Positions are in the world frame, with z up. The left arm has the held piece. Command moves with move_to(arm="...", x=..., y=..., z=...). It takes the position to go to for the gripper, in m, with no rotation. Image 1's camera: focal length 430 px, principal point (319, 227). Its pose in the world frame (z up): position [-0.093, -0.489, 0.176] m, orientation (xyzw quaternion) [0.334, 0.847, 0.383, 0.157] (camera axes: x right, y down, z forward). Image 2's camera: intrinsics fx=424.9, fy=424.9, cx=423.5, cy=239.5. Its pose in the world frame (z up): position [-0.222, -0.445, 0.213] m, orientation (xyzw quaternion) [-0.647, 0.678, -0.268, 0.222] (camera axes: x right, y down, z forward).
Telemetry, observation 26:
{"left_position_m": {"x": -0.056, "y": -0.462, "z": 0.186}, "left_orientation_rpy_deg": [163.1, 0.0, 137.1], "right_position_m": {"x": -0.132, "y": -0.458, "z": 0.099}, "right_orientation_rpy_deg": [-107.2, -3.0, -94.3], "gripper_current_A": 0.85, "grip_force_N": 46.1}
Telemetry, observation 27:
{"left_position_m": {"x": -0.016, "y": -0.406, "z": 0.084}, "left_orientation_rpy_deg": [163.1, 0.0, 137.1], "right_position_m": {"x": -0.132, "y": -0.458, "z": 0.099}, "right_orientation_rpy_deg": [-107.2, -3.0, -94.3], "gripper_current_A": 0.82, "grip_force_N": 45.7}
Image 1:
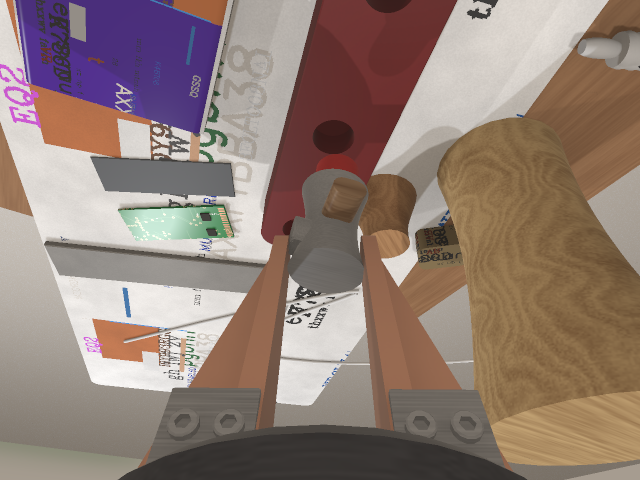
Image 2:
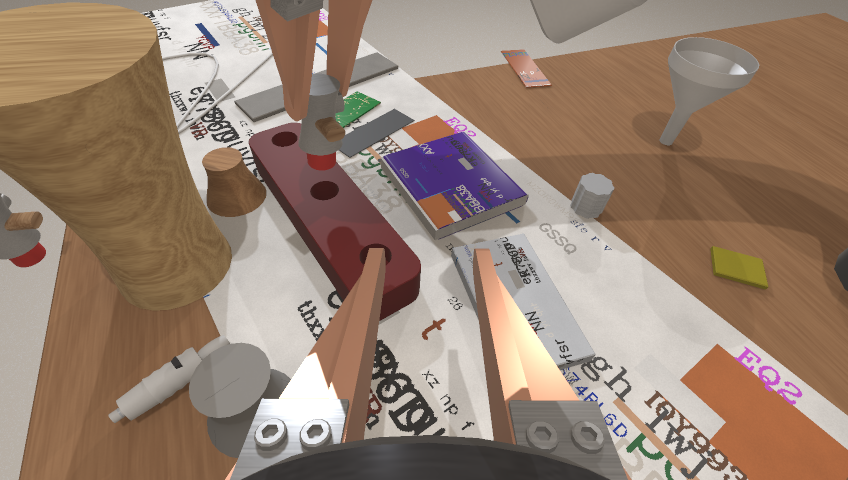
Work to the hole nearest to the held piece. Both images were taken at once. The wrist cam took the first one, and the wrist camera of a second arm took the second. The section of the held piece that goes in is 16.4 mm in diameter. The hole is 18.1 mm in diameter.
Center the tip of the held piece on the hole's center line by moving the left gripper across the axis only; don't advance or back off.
move_to(arm="left", x=-0.012, y=-0.404, z=0.084)
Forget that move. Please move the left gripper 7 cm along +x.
move_to(arm="left", x=0.054, y=-0.406, z=0.084)
